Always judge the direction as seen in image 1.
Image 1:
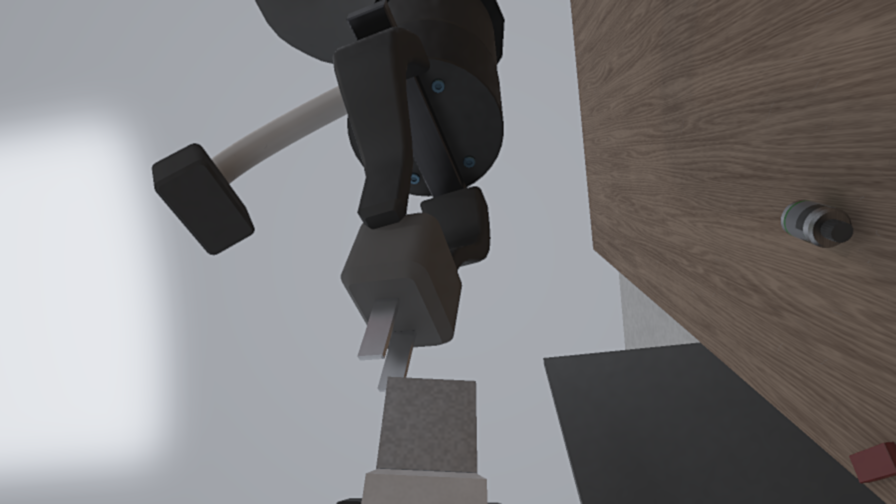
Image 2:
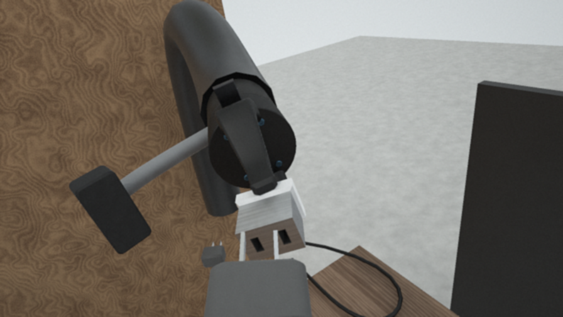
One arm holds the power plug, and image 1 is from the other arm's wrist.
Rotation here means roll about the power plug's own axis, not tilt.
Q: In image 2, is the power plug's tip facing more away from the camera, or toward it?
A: Away

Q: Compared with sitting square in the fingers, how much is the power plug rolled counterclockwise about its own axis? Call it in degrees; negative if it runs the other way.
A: -4.0

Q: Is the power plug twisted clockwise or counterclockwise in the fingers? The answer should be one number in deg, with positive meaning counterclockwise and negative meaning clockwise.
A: -4.0
